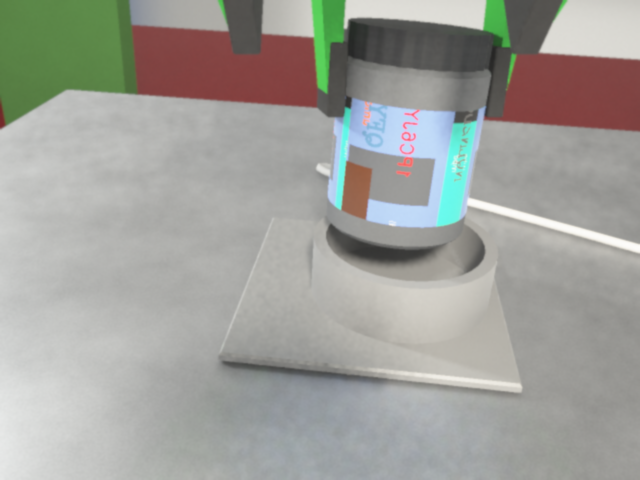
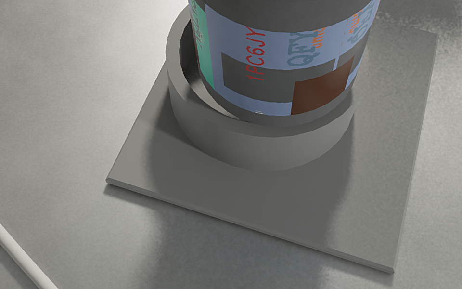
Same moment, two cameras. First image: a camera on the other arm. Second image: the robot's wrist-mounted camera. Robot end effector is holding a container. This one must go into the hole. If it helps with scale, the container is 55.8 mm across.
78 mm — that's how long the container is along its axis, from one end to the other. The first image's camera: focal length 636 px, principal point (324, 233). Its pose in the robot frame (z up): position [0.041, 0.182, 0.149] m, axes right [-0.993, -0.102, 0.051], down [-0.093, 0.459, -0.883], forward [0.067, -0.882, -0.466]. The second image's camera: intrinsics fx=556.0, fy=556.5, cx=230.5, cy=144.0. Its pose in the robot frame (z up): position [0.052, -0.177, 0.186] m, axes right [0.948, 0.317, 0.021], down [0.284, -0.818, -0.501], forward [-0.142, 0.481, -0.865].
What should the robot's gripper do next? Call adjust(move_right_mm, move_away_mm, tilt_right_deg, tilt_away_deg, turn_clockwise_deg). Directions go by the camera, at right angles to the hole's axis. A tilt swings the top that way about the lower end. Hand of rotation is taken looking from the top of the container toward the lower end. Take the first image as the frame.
adjust(5.4, -5.5, -1, -5, 0)
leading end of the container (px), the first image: (393, 223)
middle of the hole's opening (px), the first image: (405, 239)
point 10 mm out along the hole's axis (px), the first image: (407, 216)
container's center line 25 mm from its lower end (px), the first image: (401, 164)
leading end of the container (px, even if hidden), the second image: (277, 59)
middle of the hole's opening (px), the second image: (267, 50)
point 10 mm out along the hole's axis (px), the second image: (269, 31)
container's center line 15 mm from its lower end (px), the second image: (279, 33)
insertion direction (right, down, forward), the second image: [-0.02, 0.50, 0.87]
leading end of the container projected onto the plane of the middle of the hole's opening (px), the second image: (276, 65)
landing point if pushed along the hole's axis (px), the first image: (392, 231)
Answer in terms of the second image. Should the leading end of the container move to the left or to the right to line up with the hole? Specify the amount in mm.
left, 4 mm
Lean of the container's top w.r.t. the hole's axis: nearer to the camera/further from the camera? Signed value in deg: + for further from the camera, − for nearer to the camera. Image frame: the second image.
-5
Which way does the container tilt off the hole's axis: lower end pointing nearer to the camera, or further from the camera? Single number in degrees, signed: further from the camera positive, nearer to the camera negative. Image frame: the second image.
+5
